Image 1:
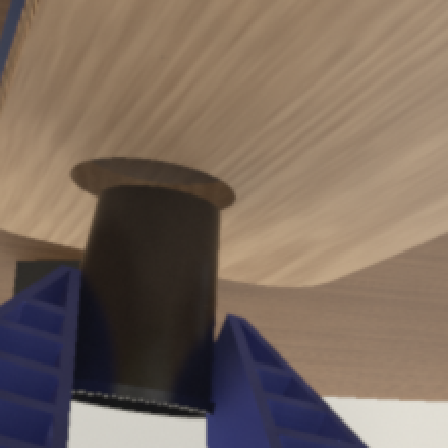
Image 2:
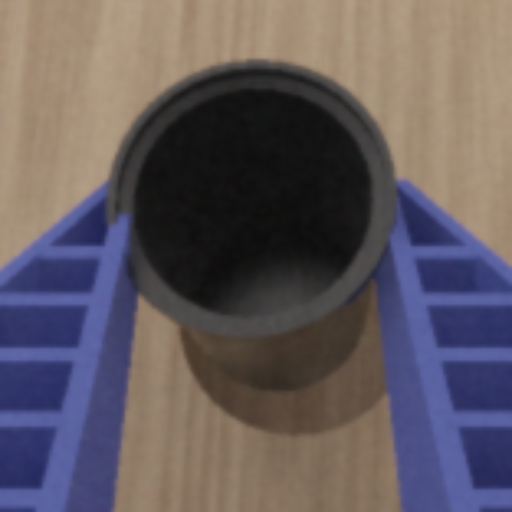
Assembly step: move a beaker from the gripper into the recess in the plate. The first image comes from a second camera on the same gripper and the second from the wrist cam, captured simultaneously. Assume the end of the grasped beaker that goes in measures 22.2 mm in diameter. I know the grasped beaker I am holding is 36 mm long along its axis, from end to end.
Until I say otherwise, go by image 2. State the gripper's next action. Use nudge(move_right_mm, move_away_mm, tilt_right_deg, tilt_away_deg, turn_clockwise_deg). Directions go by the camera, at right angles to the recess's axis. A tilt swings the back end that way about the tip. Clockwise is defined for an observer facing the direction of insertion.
nudge(1.6, -1.0, 0, 0, 0)
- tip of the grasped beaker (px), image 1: [159, 206]
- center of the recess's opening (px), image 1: [152, 188]
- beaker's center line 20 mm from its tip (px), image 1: [142, 315]
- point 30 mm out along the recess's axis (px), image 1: [126, 353]
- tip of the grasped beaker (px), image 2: [280, 300]
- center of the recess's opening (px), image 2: [296, 311]
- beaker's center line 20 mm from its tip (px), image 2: [264, 243]
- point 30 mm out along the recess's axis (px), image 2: [275, 225]
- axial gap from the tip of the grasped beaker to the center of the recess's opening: 2.9 mm
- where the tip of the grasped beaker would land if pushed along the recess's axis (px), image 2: [282, 307]
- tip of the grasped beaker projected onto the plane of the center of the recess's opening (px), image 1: [161, 190]
